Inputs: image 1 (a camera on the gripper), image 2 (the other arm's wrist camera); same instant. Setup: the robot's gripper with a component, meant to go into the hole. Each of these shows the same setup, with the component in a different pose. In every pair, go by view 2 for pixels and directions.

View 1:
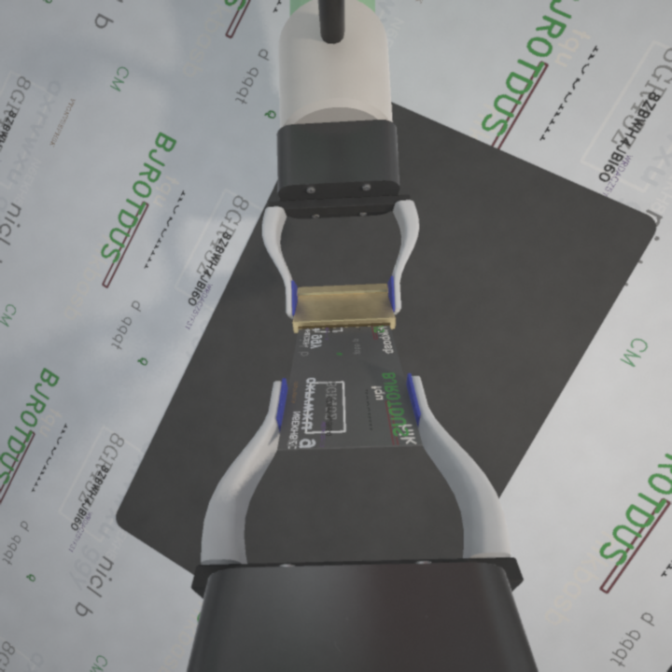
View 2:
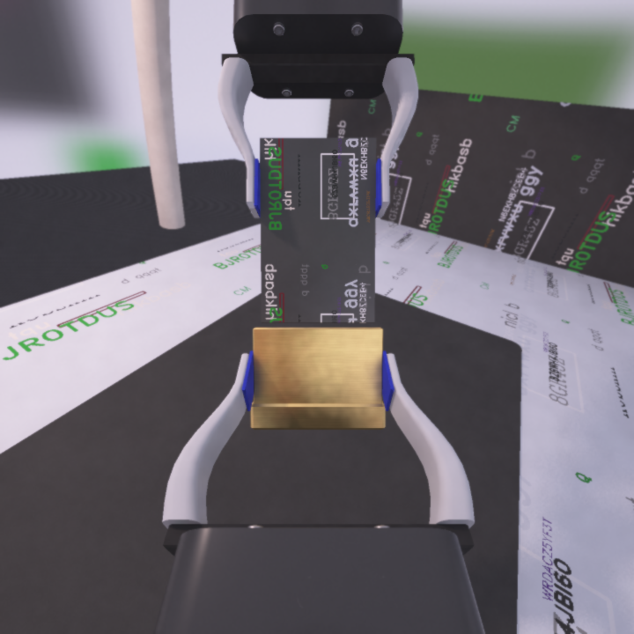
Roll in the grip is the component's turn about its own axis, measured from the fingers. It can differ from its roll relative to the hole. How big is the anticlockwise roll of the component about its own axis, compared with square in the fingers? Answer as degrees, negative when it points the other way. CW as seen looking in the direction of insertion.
0.0
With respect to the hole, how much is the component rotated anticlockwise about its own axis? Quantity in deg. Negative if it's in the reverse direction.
0.0
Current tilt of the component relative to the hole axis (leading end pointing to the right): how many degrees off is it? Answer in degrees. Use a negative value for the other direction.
0.0
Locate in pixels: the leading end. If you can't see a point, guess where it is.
[317, 322]
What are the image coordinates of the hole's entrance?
[317, 327]
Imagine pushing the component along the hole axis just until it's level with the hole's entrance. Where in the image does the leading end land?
[317, 327]
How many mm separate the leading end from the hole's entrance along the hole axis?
2 mm

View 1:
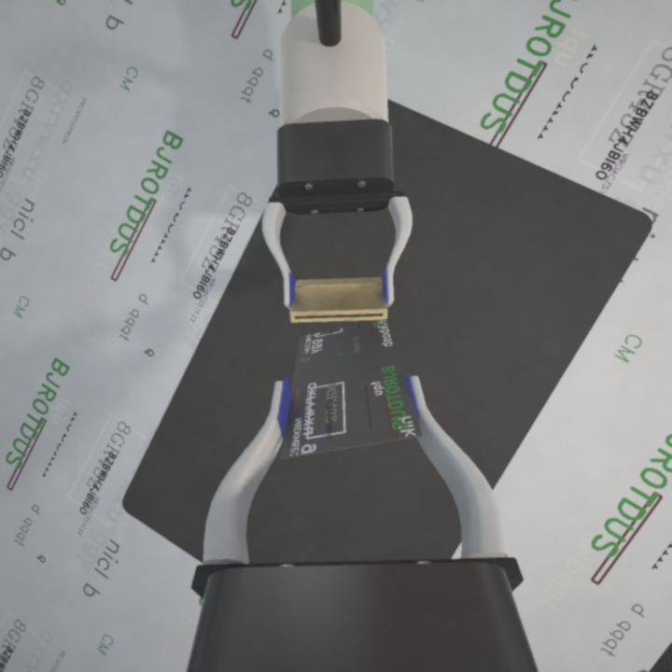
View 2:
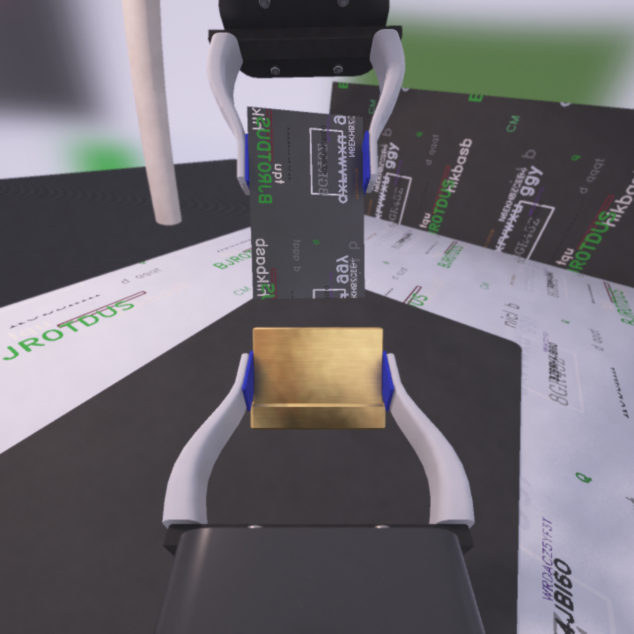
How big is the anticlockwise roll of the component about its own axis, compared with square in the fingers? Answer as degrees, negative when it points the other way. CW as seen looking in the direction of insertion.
11.0
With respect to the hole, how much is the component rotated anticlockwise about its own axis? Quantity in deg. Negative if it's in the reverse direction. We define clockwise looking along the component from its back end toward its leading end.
11.0
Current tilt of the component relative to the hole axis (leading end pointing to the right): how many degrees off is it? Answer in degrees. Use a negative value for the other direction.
1.2
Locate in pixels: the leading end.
[310, 298]
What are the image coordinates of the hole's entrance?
[317, 327]
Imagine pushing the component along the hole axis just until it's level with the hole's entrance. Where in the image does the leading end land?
[310, 327]
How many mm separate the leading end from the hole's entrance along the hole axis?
14 mm

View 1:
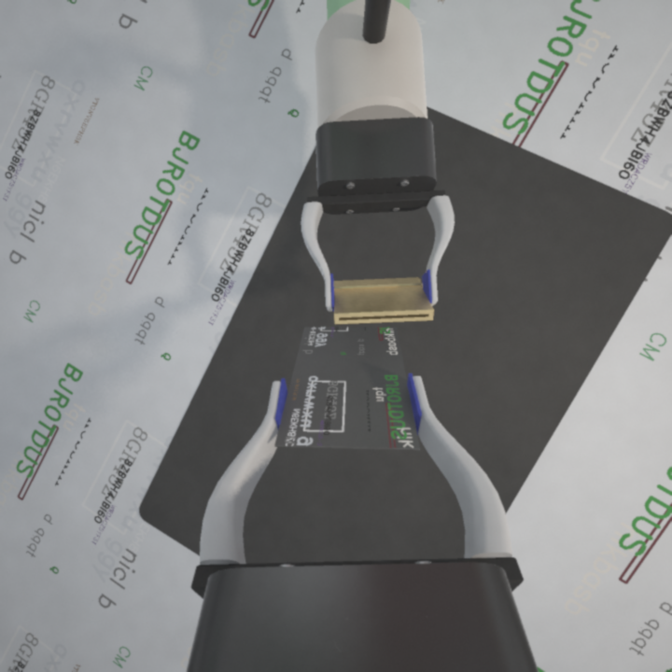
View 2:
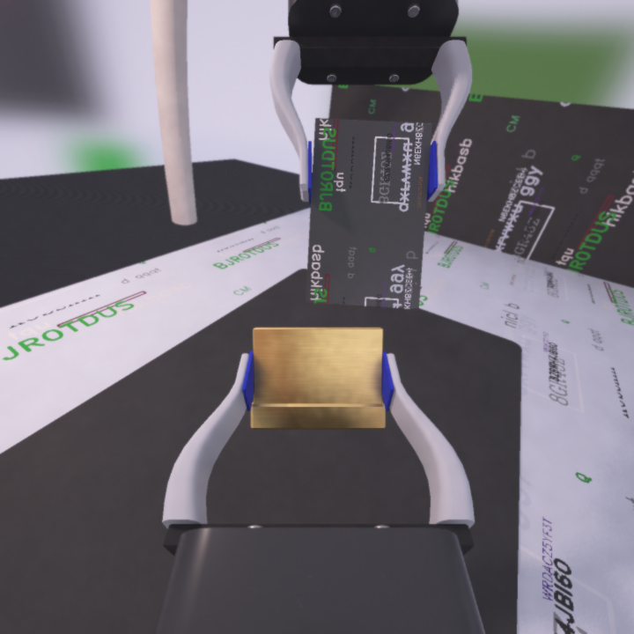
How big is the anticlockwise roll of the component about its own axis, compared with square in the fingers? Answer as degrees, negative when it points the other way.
-0.9
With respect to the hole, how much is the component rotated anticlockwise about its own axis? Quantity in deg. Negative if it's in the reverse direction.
-0.9
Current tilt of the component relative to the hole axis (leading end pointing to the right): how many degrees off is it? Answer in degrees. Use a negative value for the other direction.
-3.1
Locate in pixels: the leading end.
[361, 306]
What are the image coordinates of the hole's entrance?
[317, 327]
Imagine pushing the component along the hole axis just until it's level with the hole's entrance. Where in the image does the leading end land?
[361, 327]
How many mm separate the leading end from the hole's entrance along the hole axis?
10 mm

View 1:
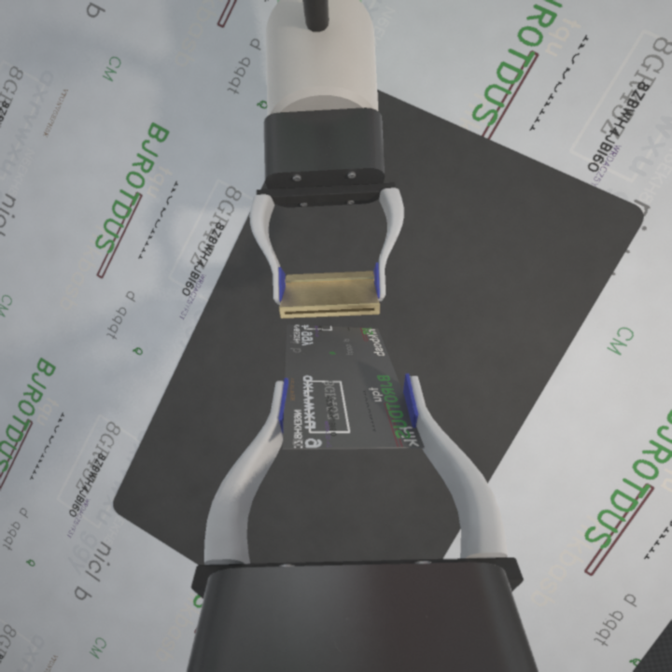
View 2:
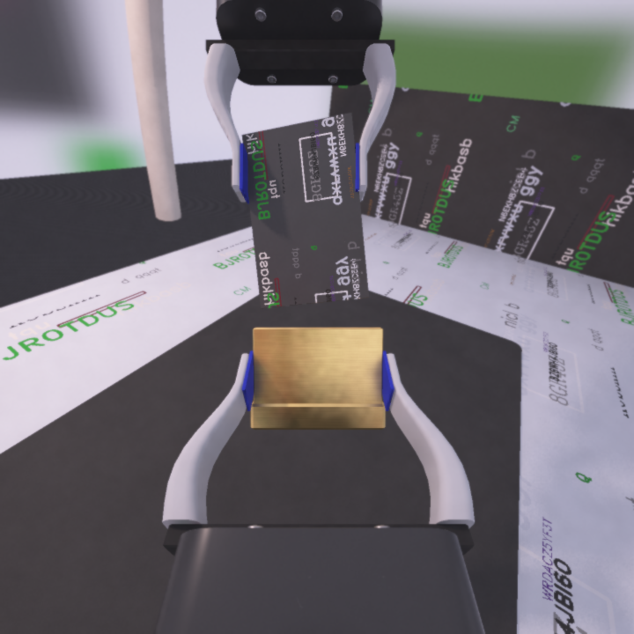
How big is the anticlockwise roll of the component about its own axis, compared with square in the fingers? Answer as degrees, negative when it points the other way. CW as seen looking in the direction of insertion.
-9.4
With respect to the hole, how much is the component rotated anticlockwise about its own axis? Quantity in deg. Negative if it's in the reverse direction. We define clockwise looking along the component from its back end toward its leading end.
-9.4
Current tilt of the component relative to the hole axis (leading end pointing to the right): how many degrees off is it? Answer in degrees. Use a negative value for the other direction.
5.8
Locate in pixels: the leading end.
[313, 303]
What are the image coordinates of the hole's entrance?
[317, 327]
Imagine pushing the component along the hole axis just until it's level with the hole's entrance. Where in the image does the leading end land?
[313, 327]
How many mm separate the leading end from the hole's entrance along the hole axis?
12 mm

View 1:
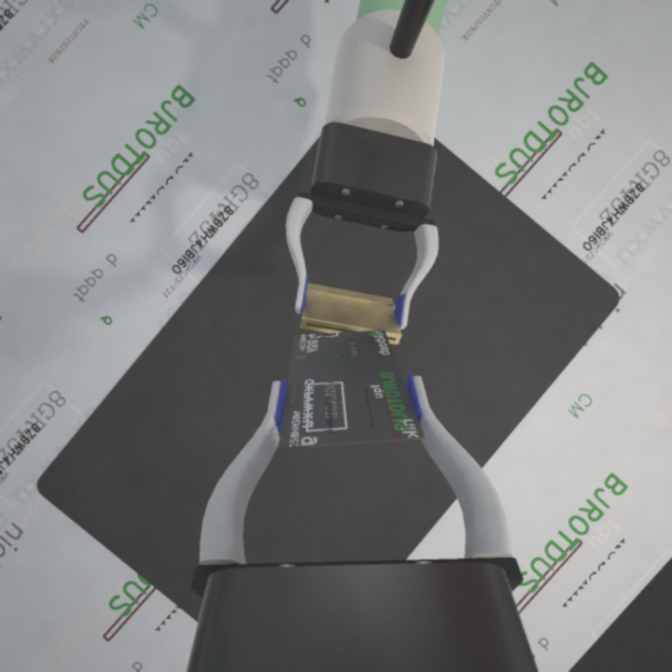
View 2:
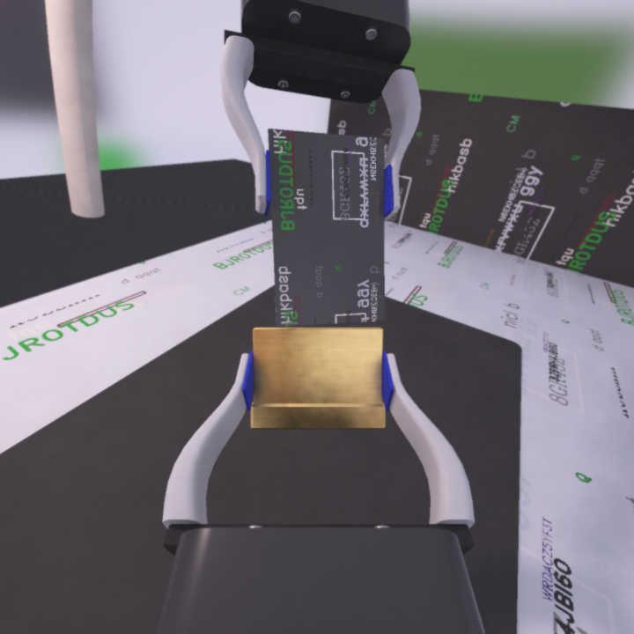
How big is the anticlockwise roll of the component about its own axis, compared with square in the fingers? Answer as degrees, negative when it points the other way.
0.1
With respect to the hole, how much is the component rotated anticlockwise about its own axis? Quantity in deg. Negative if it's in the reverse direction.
14.0
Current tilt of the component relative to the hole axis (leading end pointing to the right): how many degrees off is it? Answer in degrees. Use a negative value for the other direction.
1.5
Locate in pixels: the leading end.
[332, 323]
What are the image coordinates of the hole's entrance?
[317, 327]
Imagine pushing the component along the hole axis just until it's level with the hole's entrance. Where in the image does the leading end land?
[332, 327]
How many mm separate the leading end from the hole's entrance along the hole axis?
2 mm
